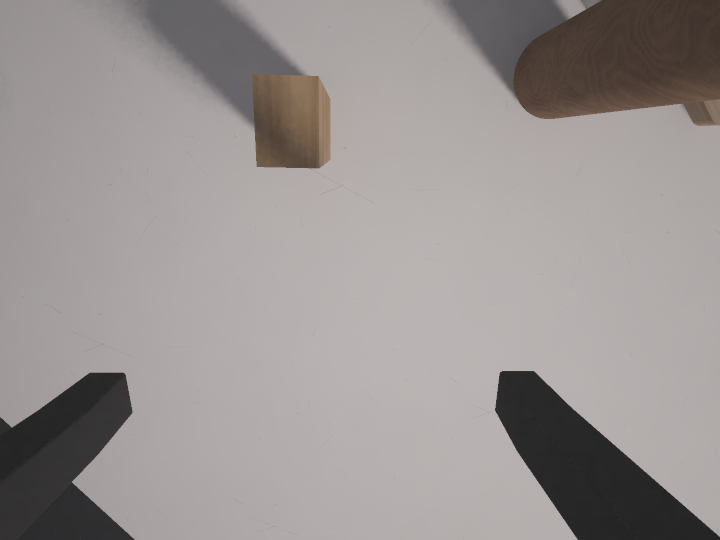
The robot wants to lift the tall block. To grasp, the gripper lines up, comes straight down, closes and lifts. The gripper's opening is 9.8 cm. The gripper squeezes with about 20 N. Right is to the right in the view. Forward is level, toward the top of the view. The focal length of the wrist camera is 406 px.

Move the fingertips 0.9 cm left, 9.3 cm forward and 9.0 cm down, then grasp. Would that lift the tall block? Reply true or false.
false

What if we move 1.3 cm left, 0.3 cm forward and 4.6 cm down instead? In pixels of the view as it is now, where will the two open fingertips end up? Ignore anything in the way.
(159, 312) and (422, 312)

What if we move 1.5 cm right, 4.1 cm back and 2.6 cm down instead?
(231, 448) and (503, 446)

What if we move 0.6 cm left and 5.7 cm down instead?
(189, 309) and (434, 309)

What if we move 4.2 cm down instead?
(189, 326) and (458, 325)
